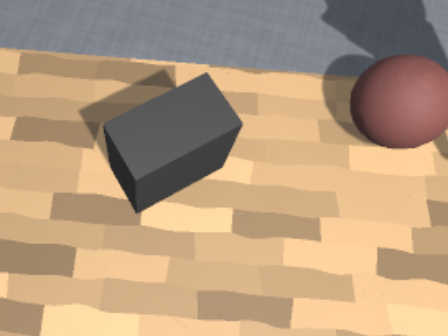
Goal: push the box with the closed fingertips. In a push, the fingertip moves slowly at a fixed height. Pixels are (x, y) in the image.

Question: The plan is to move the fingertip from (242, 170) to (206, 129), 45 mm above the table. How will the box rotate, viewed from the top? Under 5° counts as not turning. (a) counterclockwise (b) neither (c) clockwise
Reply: a
